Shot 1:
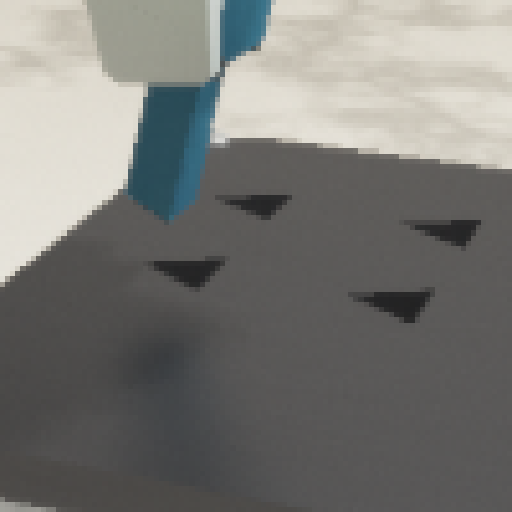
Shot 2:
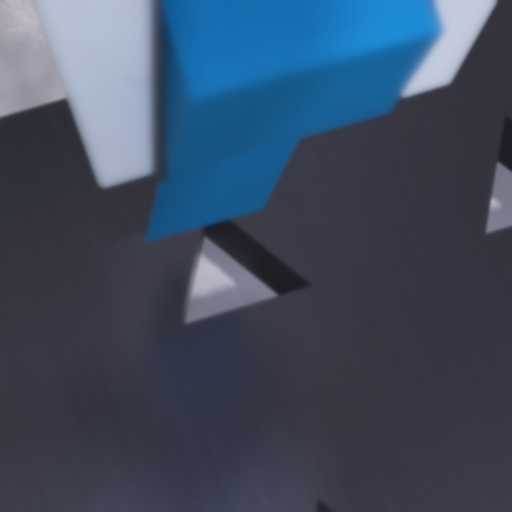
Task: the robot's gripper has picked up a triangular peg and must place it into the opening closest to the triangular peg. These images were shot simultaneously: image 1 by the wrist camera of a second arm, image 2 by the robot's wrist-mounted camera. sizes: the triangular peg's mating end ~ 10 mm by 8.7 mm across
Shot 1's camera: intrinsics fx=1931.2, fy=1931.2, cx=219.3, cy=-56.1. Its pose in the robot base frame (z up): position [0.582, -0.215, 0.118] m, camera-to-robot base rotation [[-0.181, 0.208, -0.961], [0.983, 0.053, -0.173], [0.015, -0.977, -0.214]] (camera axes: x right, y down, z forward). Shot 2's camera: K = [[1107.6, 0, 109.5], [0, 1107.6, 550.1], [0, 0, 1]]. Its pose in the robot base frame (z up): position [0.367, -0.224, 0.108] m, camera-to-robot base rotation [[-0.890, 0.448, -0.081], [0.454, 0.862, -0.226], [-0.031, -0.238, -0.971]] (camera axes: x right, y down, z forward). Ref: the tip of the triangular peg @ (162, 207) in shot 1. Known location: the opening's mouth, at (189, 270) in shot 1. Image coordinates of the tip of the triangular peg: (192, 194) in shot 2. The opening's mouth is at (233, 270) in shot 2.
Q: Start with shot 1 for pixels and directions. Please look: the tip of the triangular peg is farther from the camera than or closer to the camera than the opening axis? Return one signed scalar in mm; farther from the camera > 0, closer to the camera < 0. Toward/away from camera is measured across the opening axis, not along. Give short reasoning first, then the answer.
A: Shot 1: leading end at (162, 207), opening at (189, 270)
Shot 2: leading end at (192, 194), opening at (233, 270)
Let g be the gap along the axis, d the offset away from shot 1's camera, and s the offset to the right in shot 1
s ≈ -3.8 mm
In shot 1 it looks 8.3 mm out along the axis: 0.93 g + 0.37 d = 8.3
In shot 2 it looks -4.3 mm across the axis (right is positive): 0.67 d + 0.75 s = -4.3
Solving: g = 9.8 mm, d = -2.2 mm
=> -2.2
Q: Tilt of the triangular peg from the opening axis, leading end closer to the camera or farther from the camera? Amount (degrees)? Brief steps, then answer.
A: If it were straight, the triangular peg would be seen about 70° from end-on
It's seen about 68° from end-on
Its top leans 70 - 68 = 2° closer to the camera, so its leading end points farther from the camera
=> Farther, 2°
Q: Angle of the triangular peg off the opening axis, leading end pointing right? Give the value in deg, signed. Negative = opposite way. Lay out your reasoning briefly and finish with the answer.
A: Leading end at (162, 207)
10 mm back along its center line: (177, 139)
If it were straight, that would be at (162, 136)
The difference has a component of 14.7 px right
At about 7.49 px/mm, that's 14.7 / 7.49 = 2.0 mm
Its top leans asin(2.0 / 10) = 12° that way, so its leading end points left
=> -12
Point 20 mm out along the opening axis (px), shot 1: (191, 130)
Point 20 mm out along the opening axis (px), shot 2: (254, 135)
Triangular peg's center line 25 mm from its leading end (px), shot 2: (247, 33)
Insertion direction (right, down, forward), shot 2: [0.03, 0.24, 0.97]
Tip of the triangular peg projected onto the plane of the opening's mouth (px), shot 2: (187, 254)
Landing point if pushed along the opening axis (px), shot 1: (161, 276)
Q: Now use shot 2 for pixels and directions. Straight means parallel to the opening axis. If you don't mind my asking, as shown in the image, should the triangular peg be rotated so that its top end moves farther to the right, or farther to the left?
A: Its top end should move 6° farther to the left.
